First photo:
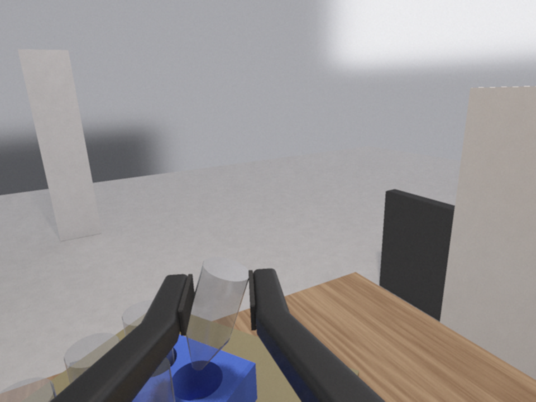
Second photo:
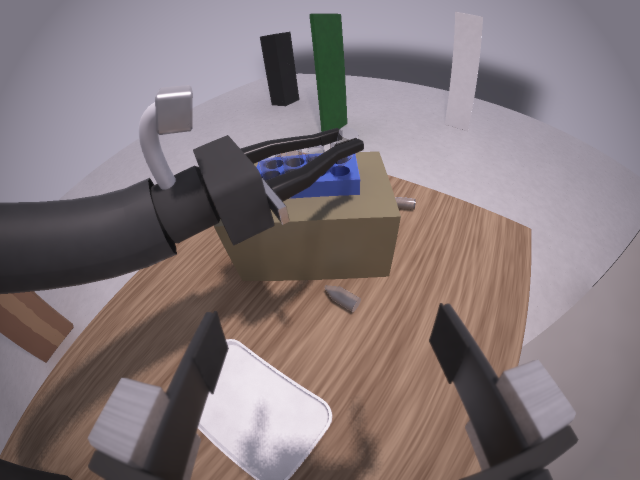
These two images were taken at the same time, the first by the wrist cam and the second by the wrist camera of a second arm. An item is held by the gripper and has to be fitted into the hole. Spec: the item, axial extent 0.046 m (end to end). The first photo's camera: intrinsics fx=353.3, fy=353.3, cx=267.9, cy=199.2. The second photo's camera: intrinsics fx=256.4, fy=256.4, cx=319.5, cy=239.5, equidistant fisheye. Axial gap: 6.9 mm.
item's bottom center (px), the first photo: (197, 366)
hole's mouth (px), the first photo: (196, 379)
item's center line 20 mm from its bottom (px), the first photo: (209, 325)
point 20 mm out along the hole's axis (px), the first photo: (192, 340)
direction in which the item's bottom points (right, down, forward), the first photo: [-0.29, 0.93, 0.22]
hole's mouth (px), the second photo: (340, 170)
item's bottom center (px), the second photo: (340, 165)
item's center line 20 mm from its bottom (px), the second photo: (343, 152)
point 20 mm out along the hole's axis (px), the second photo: (339, 155)
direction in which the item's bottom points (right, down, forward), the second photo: [-0.12, 0.46, 0.88]
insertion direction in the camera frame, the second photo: [0.09, 0.68, 0.73]
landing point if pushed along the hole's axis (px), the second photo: (340, 171)
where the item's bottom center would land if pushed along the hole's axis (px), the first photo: (199, 379)
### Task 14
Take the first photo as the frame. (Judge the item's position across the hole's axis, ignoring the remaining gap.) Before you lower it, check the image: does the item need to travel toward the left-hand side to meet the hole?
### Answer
Yes
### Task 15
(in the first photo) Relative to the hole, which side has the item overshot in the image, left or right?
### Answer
Right
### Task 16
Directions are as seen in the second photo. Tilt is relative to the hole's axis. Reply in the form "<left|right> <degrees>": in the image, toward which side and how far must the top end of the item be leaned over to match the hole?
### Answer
left 12
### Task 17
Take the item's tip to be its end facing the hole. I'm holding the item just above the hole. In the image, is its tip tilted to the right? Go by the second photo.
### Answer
No
